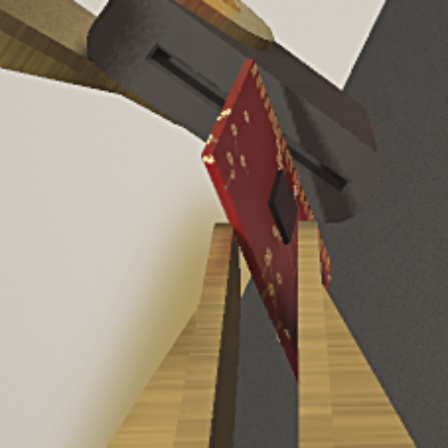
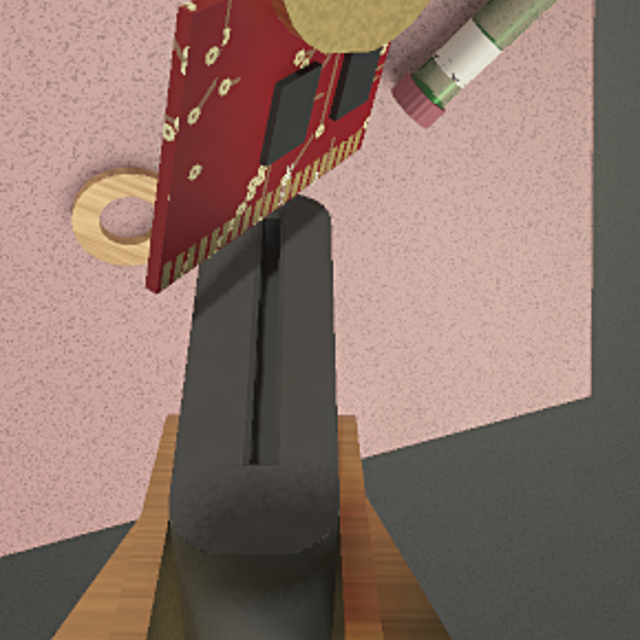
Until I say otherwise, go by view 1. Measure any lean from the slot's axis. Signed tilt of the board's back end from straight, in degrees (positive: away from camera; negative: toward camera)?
+9°
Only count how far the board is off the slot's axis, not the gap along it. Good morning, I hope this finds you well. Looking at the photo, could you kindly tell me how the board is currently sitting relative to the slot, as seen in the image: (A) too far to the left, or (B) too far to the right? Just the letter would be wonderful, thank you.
B
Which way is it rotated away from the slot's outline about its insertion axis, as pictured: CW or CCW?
CW
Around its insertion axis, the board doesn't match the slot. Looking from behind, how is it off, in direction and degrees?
Clockwise by 35°
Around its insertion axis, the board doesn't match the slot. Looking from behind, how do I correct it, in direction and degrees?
Counter-clockwise by 35°
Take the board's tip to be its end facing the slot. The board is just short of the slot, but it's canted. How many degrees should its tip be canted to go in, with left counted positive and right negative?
+6°
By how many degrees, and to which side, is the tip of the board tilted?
6° to the right
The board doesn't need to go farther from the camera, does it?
No, it doesn't.
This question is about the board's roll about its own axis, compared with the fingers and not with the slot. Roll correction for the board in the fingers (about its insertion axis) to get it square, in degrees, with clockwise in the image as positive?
18°
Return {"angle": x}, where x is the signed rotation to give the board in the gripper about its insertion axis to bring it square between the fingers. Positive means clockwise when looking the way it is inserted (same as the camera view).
{"angle": 18}
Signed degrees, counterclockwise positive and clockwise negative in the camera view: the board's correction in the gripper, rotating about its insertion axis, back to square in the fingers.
-18°
